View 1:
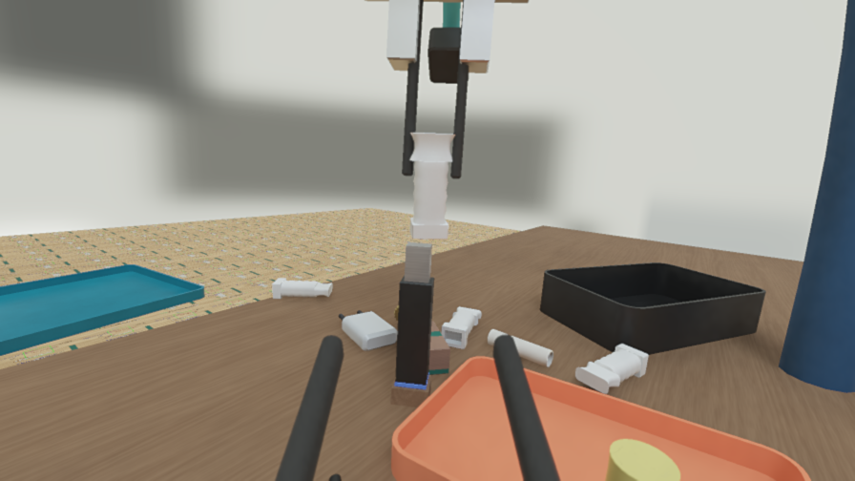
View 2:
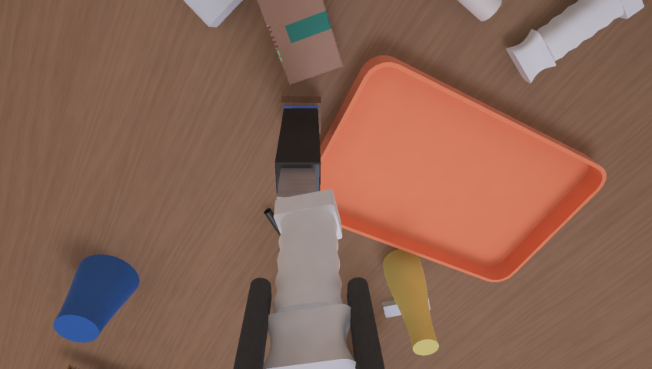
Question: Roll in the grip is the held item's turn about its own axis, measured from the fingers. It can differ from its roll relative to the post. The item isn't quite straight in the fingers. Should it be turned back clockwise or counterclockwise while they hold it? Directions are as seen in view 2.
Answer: It should be turned back clockwise, 14 degrees.

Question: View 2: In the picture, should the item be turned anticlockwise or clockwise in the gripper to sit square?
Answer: clockwise

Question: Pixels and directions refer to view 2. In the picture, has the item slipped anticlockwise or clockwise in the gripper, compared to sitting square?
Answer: anticlockwise

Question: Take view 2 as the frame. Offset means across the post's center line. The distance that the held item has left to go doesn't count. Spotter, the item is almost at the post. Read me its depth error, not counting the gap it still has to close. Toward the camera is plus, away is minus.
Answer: +3 mm

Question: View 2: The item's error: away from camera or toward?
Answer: Toward the camera.

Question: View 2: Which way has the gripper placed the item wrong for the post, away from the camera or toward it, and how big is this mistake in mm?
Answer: Toward the camera, 3 mm.

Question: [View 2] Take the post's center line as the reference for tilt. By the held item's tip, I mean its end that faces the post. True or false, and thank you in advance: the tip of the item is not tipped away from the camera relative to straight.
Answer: True

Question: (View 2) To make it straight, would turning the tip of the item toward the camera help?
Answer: No

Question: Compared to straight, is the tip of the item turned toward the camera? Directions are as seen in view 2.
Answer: Yes

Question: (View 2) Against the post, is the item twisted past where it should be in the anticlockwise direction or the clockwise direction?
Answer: anticlockwise

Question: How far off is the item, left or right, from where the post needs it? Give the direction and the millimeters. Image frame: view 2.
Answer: 5 mm right
